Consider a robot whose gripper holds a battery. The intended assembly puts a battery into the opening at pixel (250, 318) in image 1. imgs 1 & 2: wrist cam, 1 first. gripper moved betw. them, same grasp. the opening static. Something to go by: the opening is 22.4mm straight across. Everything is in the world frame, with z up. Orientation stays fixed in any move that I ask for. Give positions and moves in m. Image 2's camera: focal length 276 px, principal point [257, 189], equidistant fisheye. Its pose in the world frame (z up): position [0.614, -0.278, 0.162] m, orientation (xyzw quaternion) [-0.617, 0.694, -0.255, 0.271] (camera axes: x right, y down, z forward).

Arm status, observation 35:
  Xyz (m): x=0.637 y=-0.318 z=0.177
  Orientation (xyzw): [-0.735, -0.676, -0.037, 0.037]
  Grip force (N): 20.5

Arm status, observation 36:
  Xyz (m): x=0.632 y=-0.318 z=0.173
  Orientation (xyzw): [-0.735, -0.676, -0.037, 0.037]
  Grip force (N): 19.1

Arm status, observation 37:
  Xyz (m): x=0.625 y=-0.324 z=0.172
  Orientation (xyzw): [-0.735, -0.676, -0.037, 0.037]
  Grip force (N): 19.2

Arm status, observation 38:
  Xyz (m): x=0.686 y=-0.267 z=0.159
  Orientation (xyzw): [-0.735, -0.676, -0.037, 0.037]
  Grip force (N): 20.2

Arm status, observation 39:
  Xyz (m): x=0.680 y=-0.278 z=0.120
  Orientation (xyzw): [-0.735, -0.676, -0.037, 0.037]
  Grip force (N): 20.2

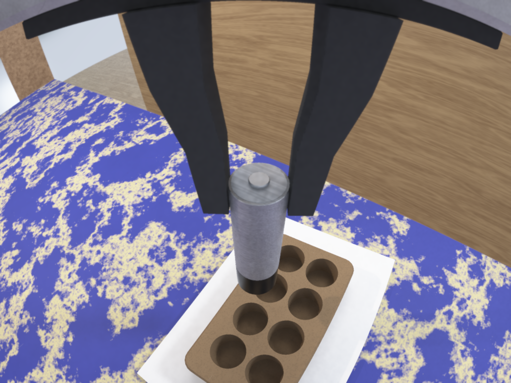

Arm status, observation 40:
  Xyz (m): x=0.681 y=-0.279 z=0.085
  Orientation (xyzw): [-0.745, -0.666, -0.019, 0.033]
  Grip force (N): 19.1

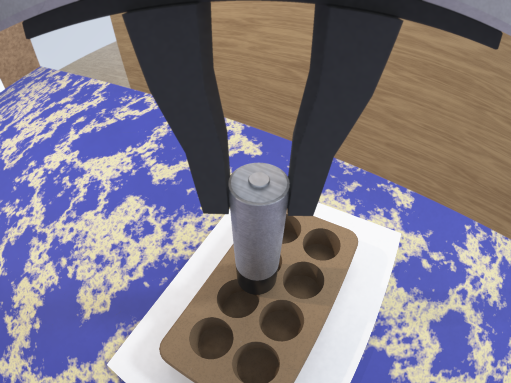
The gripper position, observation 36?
x=0.632 y=-0.318 z=0.173
